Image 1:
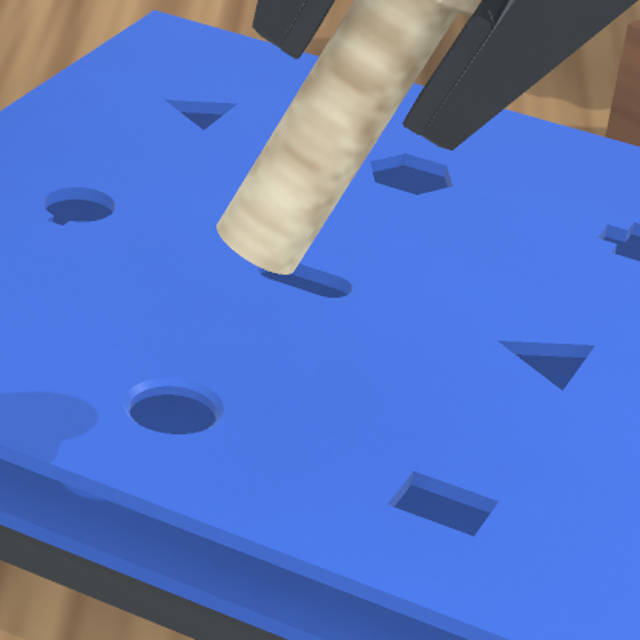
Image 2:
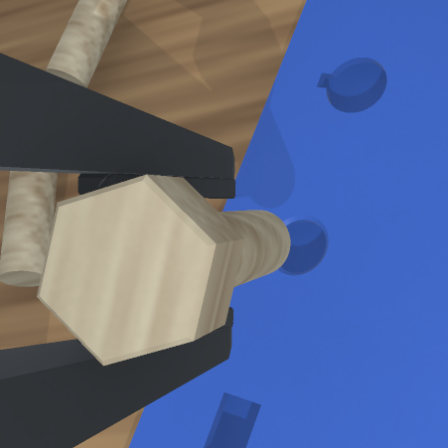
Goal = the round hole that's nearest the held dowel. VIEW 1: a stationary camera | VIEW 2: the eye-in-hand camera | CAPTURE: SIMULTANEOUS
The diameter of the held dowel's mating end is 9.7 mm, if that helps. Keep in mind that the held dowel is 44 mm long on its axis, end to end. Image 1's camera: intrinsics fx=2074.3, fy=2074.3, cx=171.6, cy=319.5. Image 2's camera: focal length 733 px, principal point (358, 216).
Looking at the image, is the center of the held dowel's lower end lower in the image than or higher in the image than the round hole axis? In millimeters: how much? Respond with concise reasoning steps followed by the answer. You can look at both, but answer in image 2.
Tip at (258, 242), round hole at (298, 244)
Gap along the axis ≈ 20.4 mm
Pushed straight in, it lands at (308, 282)
Its miss has a component of 38.9 px down in the image
Scale that way ≈ 5.45 px/mm
Offset = 38.9 / 5.45 = 7.1 mm
Answer: Lower, 7.1 mm
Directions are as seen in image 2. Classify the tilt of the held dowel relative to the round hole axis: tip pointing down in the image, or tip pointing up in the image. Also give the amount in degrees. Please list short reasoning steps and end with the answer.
Tip at (258, 242)
30 mm back along its center line: (181, 258)
If it were straight, that would be at (144, 152)
The difference has a component of 101.5 px down in the image
At about 8.47 px/mm, that's 101.5 / 8.47 = 12.0 mm
Its back end leans asin(12.0 / 30) = 24° that way, so its tip points up in the image
Answer: Up, 24 deg
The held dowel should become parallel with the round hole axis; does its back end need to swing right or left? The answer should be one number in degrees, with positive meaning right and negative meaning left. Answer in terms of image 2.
-8
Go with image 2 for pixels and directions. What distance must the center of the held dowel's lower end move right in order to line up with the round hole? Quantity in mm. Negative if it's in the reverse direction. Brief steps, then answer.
Tip at (258, 242), round hole at (298, 244)
Gap along the axis ≈ 20.4 mm
Pushed straight in, it lands at (308, 282)
Its miss has a component of 11.7 px right
Scale that way ≈ 5.38 px/mm
Offset = 11.7 / 5.38 = 2.2 mm
Answer: -2.2
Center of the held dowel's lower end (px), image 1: (255, 247)
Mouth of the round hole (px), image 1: (173, 405)
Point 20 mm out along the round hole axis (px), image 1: (187, 250)
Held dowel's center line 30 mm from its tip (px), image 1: (402, 12)
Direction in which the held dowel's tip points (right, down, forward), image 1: [-0.48, 0.78, 0.39]
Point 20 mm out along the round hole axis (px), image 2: (248, 201)
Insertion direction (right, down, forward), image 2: [0.30, 0.36, 0.88]
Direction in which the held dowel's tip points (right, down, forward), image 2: [0.14, -0.02, 0.99]
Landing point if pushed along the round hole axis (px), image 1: (239, 404)
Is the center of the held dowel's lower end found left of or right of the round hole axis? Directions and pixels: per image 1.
Right
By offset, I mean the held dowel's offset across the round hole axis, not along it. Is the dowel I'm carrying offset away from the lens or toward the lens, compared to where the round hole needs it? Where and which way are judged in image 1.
It's offset away from the lens.
